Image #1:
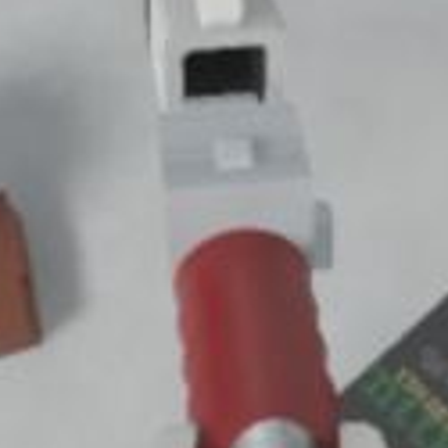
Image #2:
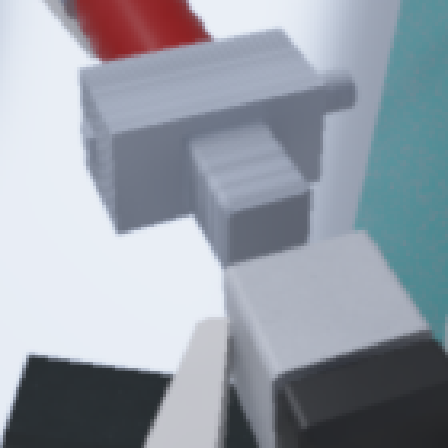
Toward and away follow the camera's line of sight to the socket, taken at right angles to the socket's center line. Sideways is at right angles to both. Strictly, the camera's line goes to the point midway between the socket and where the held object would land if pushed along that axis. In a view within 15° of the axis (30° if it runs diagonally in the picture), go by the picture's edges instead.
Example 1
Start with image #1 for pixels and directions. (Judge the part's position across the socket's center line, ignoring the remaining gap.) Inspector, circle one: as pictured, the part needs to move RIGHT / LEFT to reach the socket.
Right
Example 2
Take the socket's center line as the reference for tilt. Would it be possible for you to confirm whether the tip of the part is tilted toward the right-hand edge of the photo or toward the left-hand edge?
It is tilted toward the right-hand edge.
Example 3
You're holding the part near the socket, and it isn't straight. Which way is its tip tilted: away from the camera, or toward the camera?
away
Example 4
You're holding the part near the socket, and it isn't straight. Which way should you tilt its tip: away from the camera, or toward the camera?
toward
